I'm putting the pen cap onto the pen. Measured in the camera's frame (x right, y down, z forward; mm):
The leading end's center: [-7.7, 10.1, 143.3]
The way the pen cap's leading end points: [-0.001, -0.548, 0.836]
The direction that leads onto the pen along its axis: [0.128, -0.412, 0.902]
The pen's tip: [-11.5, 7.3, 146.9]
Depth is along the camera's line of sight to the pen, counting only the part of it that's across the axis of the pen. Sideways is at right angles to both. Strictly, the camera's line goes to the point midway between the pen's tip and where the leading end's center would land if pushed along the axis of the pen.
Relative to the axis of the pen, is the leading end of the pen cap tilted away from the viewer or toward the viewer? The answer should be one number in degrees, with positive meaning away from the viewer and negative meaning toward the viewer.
-5.6
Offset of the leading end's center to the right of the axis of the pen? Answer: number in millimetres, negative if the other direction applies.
4.4
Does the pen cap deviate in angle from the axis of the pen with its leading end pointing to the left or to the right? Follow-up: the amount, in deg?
Left, 10.0°
